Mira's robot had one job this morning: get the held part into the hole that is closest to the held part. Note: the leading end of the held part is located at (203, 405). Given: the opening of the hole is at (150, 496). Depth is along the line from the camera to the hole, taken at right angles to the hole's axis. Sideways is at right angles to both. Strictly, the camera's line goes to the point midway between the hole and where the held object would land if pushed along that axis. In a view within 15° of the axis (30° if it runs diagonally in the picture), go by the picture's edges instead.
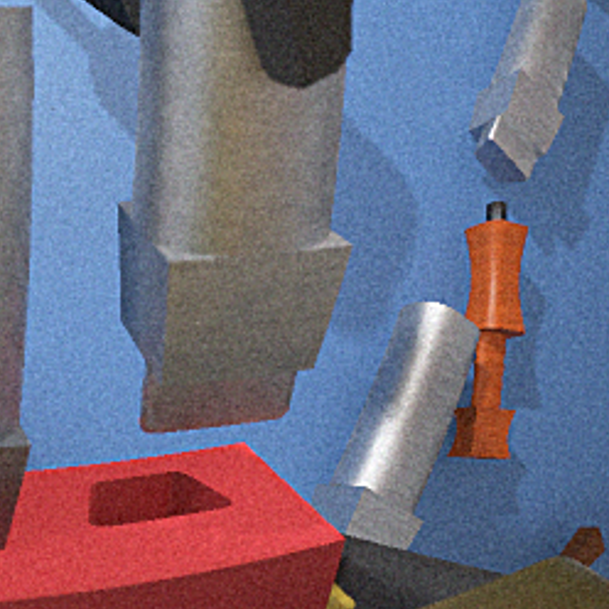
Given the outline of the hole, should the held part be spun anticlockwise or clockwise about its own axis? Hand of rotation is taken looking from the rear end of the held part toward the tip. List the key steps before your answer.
Across its tip, its midline runs from (133, 411) to (269, 397)
Matched to the hole, that would run from (135, 414) to (266, 394)
So it's rolled about 4° clockwise
Final answer: Anticlockwise
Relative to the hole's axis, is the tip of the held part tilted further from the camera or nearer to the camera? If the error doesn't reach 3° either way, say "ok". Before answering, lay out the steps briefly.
Tip at (203, 405)
30 mm back along its center line: (237, 141)
If it were straight, that would be at (225, 135)
The difference has a component of 3.9 px nearer to the camera
At about 1.32 px/mm, that's 3.9 / 1.32 = 3.0 mm
Its rear end leans asin(3.0 / 30) = 6° that way, so its tip points further from the camera
Final answer: Further
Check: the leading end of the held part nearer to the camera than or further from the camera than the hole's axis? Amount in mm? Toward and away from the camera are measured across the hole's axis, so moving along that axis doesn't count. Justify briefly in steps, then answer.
Tip at (203, 405), hole at (150, 496)
Gap along the axis ≈ 14.5 mm
Pushed straight in, it lands at (185, 516)
Its miss has a component of 17.1 px nearer to the camera
Scale that way ≈ 4.15 px/mm
Offset = 17.1 / 4.15 = 4.1 mm
Final answer: 4.1 mm nearer
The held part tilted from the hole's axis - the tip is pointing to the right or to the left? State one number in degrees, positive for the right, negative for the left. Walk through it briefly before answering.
Tip at (203, 405)
30 mm back along its center line: (237, 141)
If it were straight, that would be at (225, 135)
The difference has a component of 11.7 px to the right
At about 9.4 px/mm, that's 11.7 / 9.4 = 1.2 mm
Its rear end leans asin(1.2 / 30) = 2° that way, so its tip points to the left
Final answer: -2
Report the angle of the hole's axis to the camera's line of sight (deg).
61
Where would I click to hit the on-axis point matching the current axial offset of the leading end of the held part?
(165, 388)
